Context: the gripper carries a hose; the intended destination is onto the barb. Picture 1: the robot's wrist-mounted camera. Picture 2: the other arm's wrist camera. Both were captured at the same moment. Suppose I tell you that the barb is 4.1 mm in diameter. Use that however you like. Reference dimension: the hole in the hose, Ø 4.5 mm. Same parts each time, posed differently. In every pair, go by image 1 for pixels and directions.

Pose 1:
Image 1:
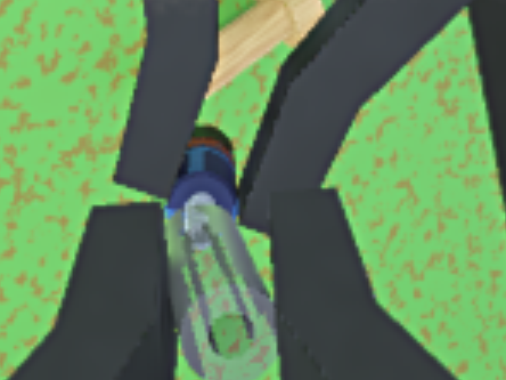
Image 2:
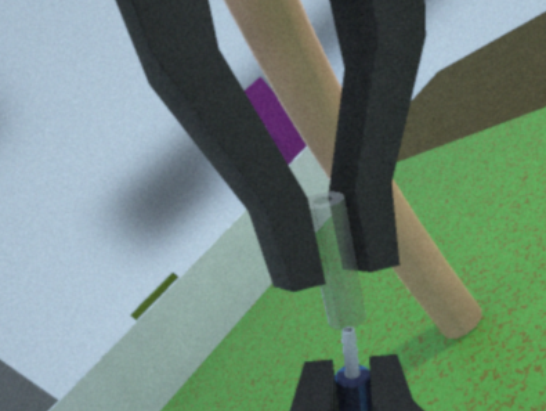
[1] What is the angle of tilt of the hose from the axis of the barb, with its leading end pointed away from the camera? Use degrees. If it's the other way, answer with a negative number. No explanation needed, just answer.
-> 0

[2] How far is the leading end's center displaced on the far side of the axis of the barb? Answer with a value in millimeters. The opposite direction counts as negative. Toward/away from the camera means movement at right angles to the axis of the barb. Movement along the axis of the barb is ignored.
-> -0.1
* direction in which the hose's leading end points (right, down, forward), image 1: [-0.14, -0.06, 0.99]

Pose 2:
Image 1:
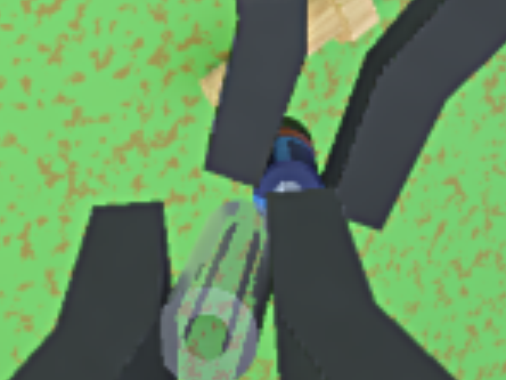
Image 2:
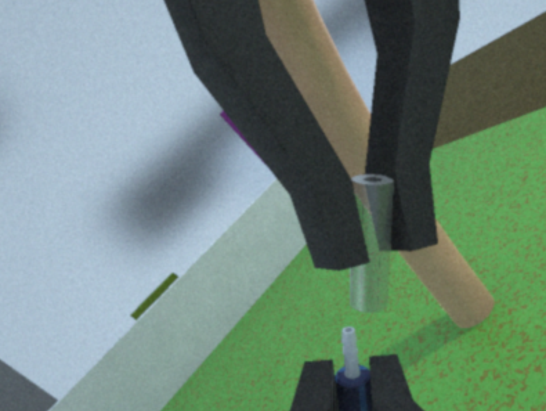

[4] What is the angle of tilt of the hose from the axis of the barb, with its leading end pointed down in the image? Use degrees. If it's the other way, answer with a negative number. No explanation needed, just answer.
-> -1

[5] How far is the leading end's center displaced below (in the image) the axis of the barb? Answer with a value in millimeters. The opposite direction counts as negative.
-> 0.5
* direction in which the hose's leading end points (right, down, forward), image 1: [0.08, -0.07, 0.99]

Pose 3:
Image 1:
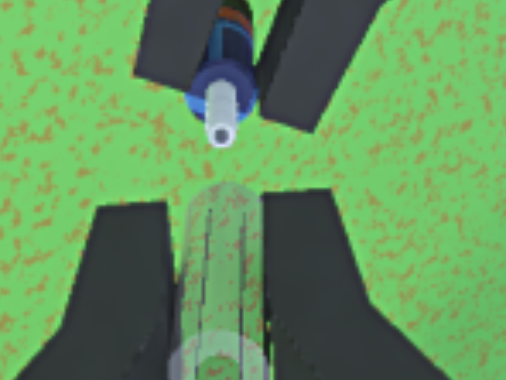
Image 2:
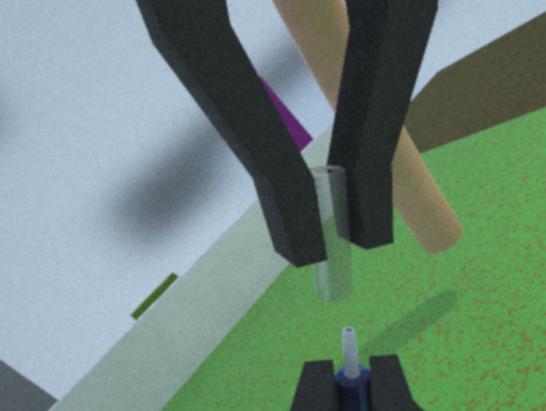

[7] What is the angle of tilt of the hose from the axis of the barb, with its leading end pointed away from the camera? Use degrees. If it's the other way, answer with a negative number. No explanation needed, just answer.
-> 0

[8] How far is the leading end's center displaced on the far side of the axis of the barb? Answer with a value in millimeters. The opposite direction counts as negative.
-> 7.4
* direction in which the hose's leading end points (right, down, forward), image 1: [-0.01, -0.27, 0.96]

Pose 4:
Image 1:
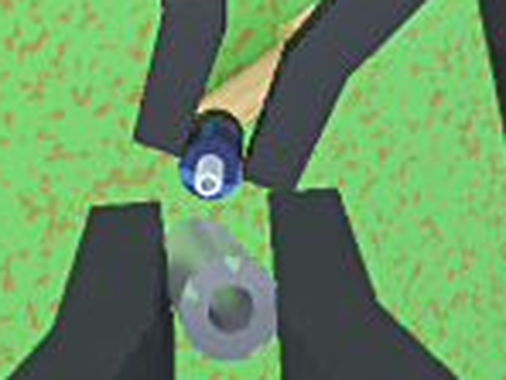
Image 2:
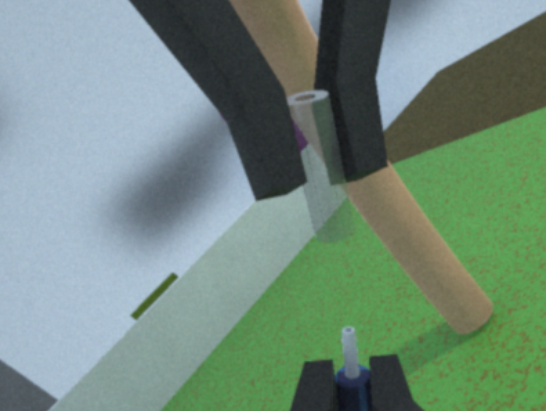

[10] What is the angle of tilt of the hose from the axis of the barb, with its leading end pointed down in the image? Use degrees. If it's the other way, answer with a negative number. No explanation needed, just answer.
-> 5

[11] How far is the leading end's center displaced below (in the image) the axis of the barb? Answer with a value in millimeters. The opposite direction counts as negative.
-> 4.2
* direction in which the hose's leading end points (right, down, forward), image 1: [-0.15, 0.07, 0.99]

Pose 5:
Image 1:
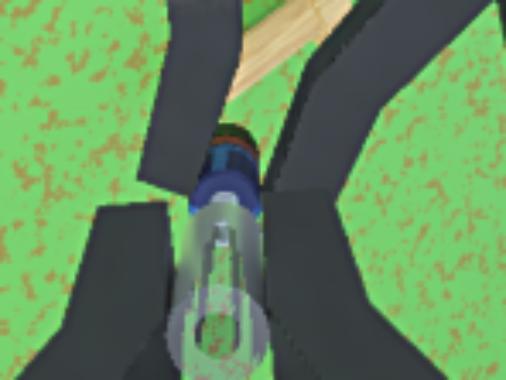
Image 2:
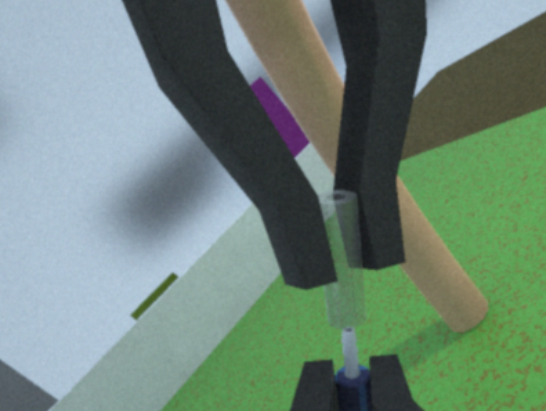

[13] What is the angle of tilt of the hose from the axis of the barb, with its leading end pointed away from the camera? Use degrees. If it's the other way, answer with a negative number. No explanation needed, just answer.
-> 0

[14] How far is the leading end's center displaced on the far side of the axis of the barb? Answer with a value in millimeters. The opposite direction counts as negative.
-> 0.0
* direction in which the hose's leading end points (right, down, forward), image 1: [-0.02, -0.06, 1.00]

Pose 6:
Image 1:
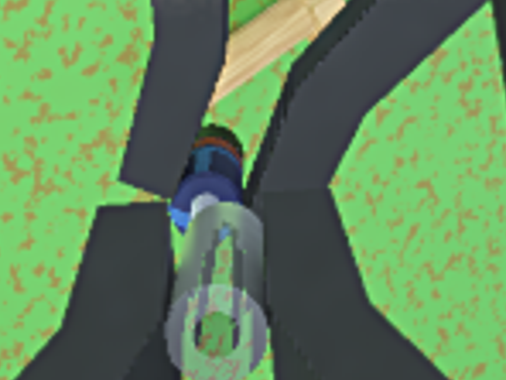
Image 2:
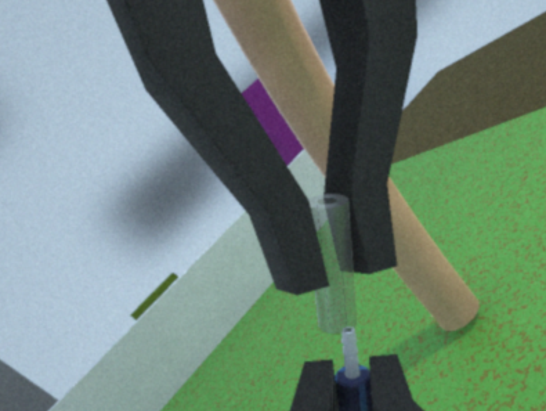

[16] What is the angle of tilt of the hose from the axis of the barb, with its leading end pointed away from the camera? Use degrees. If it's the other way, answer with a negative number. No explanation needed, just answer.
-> 0

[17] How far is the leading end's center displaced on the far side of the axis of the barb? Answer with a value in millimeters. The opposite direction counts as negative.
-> -0.5
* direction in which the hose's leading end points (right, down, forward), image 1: [-0.01, -0.06, 1.00]
